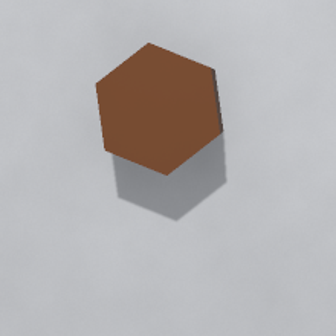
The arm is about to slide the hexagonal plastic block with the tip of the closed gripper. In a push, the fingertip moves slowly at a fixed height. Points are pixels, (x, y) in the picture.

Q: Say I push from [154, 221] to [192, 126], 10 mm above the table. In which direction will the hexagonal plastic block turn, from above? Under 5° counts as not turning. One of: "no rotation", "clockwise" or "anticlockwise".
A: anticlockwise
